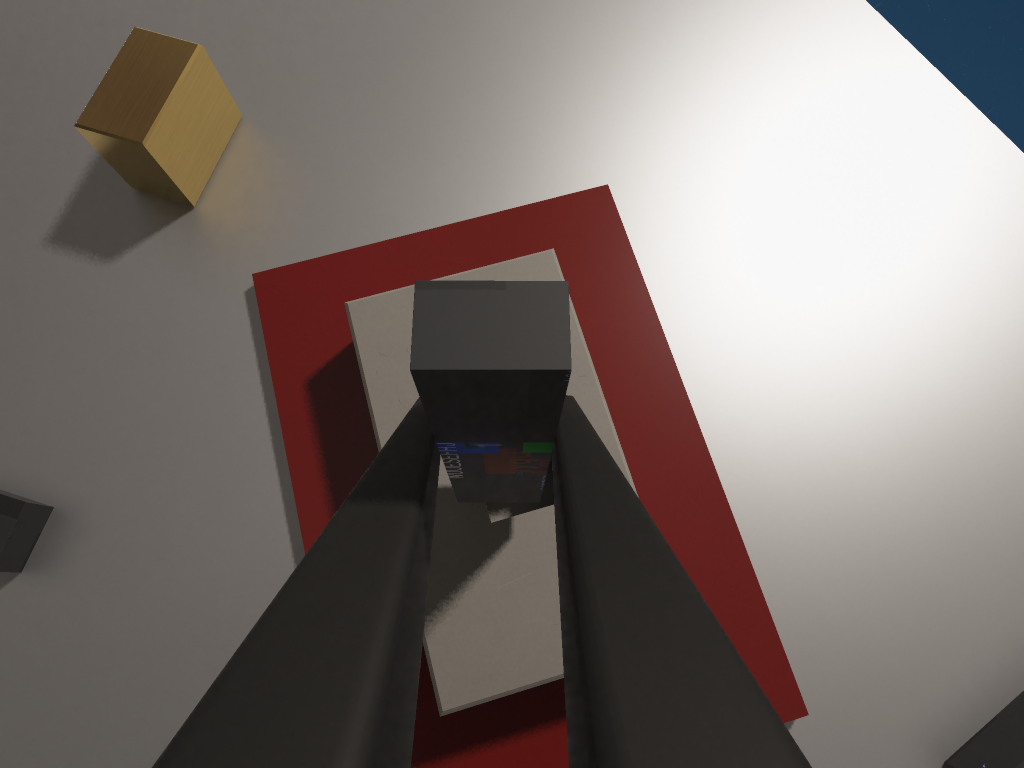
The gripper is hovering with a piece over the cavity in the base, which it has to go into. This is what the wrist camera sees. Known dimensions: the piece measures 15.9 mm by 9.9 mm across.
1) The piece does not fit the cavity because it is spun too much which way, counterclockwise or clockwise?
clockwise
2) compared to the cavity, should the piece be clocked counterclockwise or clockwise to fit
counterclockwise
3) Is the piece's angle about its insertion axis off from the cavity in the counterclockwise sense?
No.
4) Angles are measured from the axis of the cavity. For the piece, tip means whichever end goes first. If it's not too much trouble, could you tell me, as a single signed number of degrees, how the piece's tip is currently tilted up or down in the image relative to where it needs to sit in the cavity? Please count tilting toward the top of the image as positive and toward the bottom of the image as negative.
-4°
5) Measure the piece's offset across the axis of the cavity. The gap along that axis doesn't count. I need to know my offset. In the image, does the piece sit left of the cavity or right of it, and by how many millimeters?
Left of it, 5.1 mm
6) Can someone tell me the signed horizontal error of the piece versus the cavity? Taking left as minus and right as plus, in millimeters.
-5.1 mm
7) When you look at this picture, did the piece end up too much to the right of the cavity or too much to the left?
left
